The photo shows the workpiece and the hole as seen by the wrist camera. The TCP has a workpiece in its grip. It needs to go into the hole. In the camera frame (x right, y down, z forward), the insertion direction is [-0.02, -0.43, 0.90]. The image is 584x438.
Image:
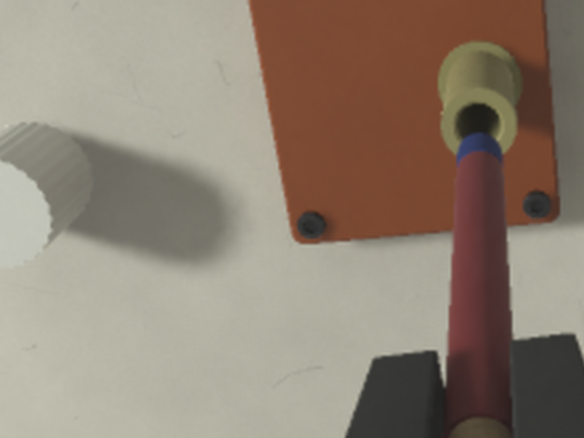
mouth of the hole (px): (478, 125)
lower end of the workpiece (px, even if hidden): (479, 153)
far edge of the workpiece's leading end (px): (479, 169)
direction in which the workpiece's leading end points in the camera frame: [-0.03, -0.47, 0.88]
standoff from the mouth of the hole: 20 mm
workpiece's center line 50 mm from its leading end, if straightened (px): (477, 258)
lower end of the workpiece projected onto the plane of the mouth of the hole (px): (480, 123)

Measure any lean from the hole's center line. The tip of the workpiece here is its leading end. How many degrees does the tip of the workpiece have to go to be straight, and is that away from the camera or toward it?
3°, away from the camera
